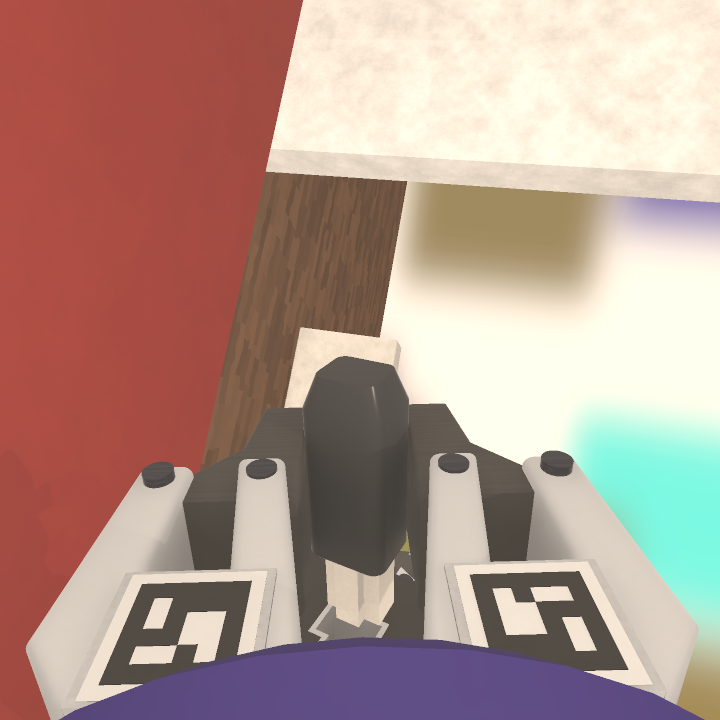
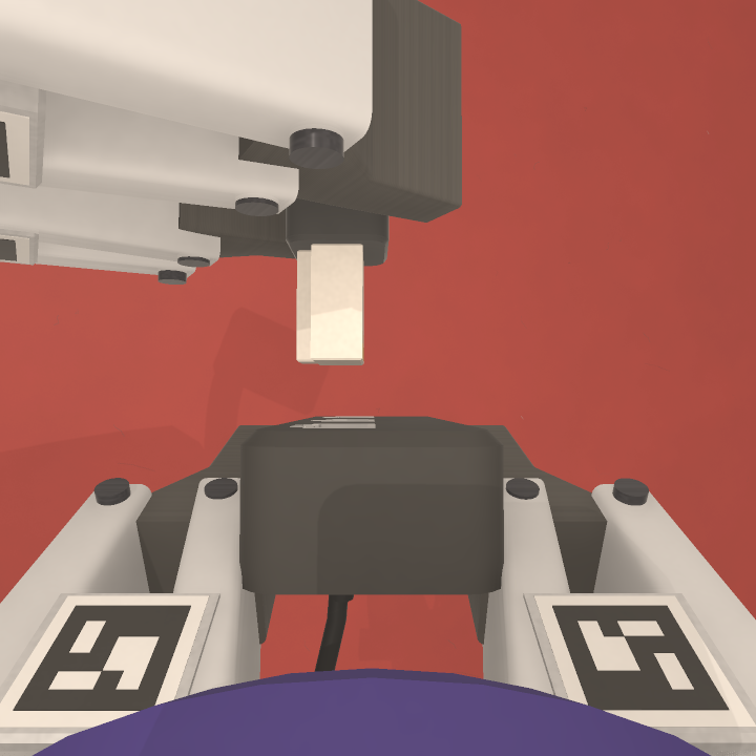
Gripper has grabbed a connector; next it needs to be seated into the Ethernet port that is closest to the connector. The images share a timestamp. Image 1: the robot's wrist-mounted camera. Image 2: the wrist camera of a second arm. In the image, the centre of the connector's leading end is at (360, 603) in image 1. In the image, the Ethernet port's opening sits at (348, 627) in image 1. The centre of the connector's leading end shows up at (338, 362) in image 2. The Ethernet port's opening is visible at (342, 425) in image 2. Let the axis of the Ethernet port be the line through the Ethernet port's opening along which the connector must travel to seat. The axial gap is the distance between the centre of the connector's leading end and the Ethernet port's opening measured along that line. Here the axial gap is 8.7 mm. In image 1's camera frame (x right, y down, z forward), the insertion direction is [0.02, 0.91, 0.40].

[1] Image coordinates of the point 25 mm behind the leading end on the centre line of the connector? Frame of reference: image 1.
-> (358, 502)

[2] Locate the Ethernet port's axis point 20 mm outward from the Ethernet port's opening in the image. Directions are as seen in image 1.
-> (345, 553)

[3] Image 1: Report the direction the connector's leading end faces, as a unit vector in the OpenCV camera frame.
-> [0.02, 0.92, 0.40]

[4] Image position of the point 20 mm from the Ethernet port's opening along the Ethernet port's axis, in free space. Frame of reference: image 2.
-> (342, 285)

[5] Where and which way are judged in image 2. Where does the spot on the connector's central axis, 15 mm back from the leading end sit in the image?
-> (339, 254)

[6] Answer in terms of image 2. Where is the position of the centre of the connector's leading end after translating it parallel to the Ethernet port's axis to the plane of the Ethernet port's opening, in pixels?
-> (338, 426)

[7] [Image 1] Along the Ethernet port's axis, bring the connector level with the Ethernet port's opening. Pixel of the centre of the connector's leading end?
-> (361, 634)

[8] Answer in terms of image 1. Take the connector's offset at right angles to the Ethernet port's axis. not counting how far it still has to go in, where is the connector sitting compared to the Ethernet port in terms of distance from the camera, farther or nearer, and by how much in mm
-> nearer, 2 mm

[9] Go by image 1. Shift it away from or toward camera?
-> Away

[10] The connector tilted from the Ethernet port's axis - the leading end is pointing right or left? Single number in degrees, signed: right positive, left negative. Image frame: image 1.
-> 0
